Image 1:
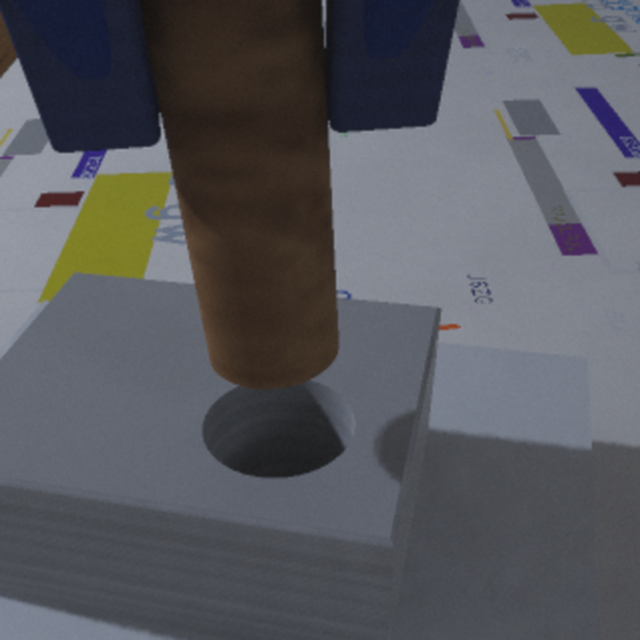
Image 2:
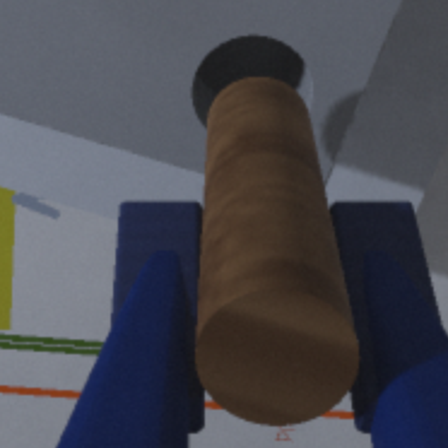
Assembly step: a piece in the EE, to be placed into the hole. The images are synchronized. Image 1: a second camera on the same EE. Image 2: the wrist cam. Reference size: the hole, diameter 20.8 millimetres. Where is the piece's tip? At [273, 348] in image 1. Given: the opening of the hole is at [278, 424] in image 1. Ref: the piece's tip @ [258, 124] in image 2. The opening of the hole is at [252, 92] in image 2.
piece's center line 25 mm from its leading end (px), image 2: [264, 203]
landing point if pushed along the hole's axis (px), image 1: [279, 424]
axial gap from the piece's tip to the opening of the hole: 12.6 mm
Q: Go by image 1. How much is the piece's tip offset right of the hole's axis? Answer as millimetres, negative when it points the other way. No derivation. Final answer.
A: 0.1
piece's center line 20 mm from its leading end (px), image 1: [254, 192]
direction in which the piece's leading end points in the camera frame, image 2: [0.04, -0.30, 0.95]
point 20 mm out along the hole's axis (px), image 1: [269, 295]
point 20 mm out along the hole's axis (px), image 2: [261, 143]
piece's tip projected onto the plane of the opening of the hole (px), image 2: [253, 93]
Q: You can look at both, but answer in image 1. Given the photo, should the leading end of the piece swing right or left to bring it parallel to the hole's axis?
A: left
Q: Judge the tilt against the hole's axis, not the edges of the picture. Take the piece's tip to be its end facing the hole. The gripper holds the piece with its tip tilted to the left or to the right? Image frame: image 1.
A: The tip is tilted to the right.
